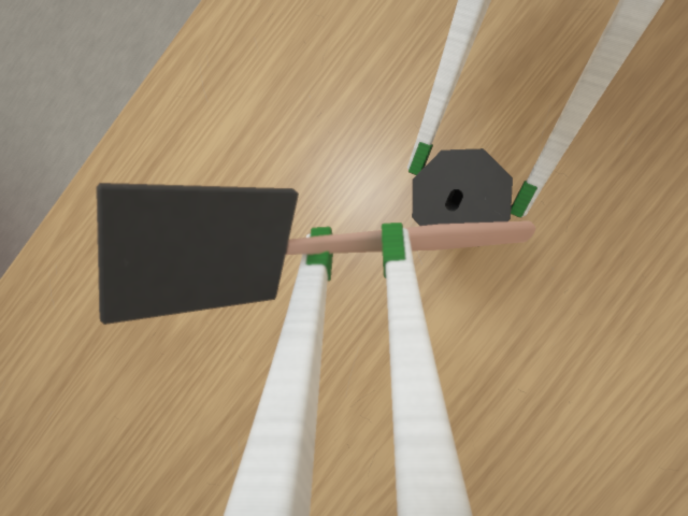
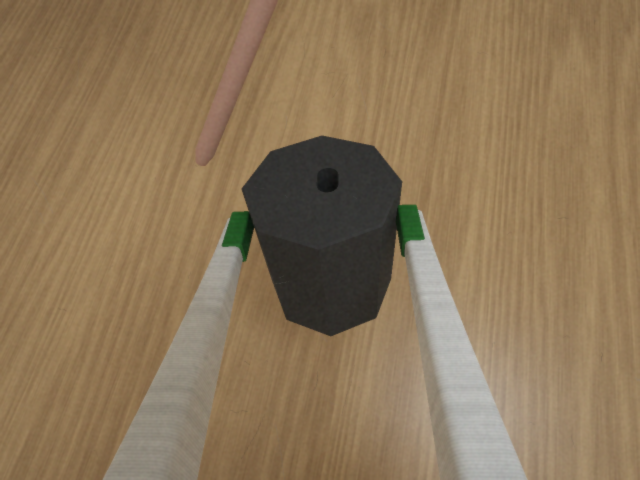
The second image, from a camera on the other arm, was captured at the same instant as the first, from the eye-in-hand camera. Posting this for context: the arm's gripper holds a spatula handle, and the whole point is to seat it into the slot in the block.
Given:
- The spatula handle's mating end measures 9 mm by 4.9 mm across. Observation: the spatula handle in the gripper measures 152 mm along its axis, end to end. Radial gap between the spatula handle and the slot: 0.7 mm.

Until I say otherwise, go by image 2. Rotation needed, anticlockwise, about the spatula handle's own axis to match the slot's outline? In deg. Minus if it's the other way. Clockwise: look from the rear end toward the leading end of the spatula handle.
+1
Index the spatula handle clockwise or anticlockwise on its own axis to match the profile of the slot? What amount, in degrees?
anticlockwise, 1 deg
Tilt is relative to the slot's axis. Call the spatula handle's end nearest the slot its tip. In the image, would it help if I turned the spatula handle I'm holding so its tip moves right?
Yes
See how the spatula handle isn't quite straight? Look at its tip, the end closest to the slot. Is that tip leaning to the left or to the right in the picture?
Left
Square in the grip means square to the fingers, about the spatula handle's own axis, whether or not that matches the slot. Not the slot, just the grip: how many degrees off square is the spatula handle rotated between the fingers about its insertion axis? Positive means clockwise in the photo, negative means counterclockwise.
30°
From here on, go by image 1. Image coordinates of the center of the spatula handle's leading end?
[530, 231]
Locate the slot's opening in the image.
[454, 200]
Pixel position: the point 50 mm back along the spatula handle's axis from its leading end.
[450, 236]
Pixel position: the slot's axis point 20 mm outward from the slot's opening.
[450, 203]
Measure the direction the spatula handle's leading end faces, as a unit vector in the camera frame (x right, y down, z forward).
[0.81, -0.07, 0.59]
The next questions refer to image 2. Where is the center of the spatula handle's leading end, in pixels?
[201, 160]
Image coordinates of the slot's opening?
[327, 179]
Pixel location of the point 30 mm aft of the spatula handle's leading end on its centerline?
[242, 57]
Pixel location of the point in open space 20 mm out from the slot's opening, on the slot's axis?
[322, 119]
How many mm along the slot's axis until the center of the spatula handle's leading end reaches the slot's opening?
10.4 mm
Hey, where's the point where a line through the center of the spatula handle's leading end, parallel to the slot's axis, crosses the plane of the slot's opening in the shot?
[213, 187]
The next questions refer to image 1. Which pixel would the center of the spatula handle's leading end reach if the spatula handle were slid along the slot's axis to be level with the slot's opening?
[528, 227]
